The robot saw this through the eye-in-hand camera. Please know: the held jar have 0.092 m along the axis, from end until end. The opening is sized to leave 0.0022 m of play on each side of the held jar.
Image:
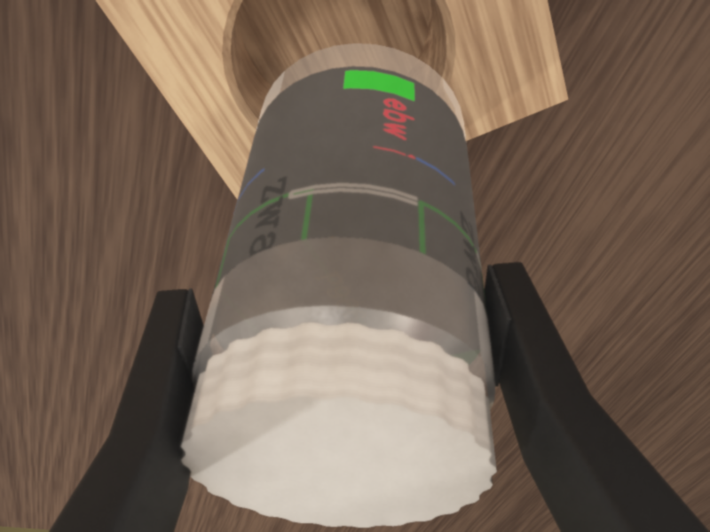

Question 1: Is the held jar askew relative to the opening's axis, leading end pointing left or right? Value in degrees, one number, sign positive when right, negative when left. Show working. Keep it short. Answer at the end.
Leading end at (361, 134)
50 mm back along its center line: (351, 278)
If it were straight, that would be at (381, 257)
The difference has a component of 32.8 px left
At about 4.87 px/mm, that's 32.8 / 4.87 = 6.7 mm
Its rear end leans asin(6.7 / 50) = 8° that way, so its leading end points right
=> 8
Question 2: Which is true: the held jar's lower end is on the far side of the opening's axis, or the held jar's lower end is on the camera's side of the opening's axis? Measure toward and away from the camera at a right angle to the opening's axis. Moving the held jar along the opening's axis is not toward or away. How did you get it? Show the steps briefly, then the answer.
Leading end at (361, 134), opening at (340, 63)
Gap along the axis ≈ 13.6 mm
Pushed straight in, it lands at (357, 109)
Its miss has a component of 49.0 px away from the camera
Scale that way ≈ 3.45 px/mm
Offset = 49.0 / 3.45 = 14.2 mm
=> Far side
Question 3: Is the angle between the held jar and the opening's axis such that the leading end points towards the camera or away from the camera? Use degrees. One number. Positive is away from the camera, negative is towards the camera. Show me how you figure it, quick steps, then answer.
Leading end at (361, 134)
50 mm back along its center line: (351, 278)
If it were straight, that would be at (381, 257)
The difference has a component of 18.4 px away from the camera
At about 3.61 px/mm, that's 18.4 / 3.61 = 5.1 mm
Its rear end leans asin(5.1 / 50) = 6° that way, so its leading end points towards the camera
=> -6
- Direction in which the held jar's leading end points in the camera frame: [0.05, -0.75, 0.66]
